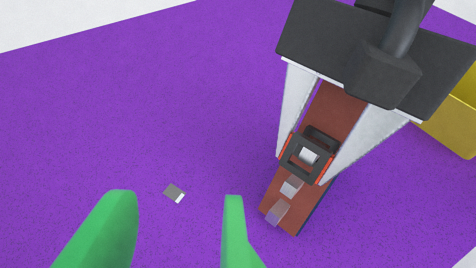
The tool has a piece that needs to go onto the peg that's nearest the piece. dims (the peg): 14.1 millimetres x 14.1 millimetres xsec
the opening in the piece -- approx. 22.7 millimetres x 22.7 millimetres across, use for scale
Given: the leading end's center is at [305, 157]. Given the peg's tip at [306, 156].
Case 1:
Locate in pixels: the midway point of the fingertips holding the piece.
[298, 169]
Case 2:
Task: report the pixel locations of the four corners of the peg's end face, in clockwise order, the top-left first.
[303, 146], [317, 154], [310, 166], [297, 158]
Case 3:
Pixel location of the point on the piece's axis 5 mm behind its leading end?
[303, 158]
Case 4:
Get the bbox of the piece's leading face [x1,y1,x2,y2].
[280, 130, 333, 183]
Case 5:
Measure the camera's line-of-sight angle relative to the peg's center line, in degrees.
27°
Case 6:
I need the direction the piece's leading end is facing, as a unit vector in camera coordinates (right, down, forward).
[0.56, -0.24, 0.79]
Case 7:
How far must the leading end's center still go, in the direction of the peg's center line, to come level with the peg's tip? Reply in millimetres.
6.4 mm
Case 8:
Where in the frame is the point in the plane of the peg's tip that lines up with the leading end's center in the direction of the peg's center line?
[307, 154]
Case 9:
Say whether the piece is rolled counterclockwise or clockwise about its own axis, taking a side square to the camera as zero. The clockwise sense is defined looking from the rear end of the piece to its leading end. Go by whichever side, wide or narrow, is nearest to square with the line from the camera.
counterclockwise
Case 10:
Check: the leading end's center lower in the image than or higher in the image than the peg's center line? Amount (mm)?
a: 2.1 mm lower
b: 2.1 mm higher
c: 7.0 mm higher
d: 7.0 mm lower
b
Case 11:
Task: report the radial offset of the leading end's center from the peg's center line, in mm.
2.2 mm
